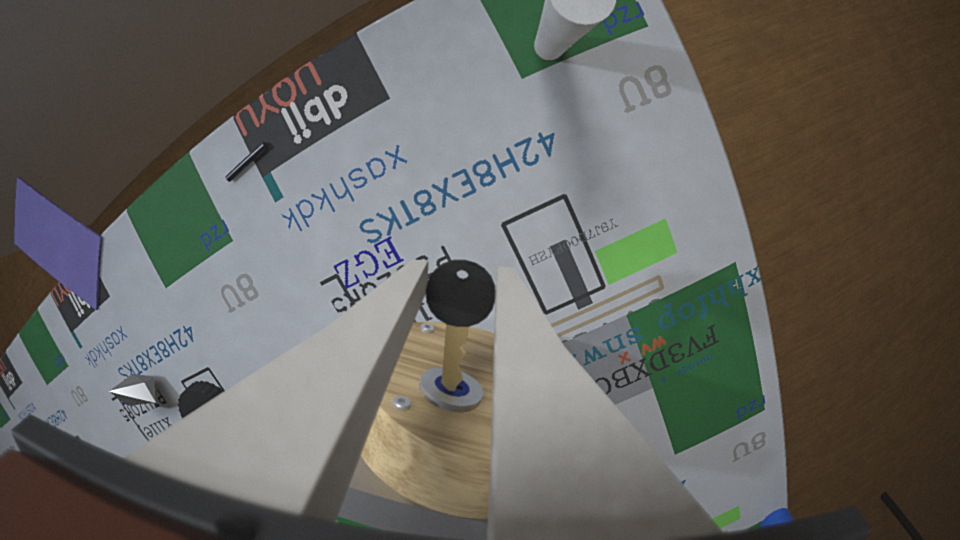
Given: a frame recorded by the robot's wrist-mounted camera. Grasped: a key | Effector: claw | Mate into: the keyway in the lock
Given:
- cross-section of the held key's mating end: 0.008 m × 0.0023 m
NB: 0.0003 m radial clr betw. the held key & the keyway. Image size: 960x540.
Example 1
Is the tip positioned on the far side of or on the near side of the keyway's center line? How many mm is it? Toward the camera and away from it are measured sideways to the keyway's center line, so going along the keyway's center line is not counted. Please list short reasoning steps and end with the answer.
Tip at (451, 388), keyway at (452, 385)
Gap along the axis ≈ 0.4 mm
Pushed straight in, it lands at (451, 389)
Its miss has a component of 4.2 px to the near side
Scale that way ≈ 1.43 px/mm
Offset = 4.2 / 1.43 = 2.9 mm
Answer: near side, 2.9 mm
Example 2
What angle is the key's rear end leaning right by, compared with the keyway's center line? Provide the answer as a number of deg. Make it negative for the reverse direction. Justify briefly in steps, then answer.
Tip at (451, 388)
50 mm back along its center line: (463, 265)
If it were straight, that would be at (490, 268)
The difference has a component of 26.7 px left
At about 3.02 px/mm, that's 26.7 / 3.02 = 8.8 mm
Its rear end leans asin(8.8 / 50) = 10° that way, so its tip points right
Answer: -10
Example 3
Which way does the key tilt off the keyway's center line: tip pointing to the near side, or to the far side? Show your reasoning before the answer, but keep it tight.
If it were straight, the key would be seen about 57° from end-on
It's seen about 54° from end-on
Its rear end leans 57 - 54 = 3° to the near side, so its tip points to the far side
Answer: far side
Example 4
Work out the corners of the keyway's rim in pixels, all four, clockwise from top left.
(441, 380), (463, 386), (462, 390), (441, 384)
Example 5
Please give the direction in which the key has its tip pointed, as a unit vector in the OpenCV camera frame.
[-0.10, 0.93, 0.35]
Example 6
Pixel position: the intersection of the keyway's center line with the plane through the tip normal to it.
(452, 384)
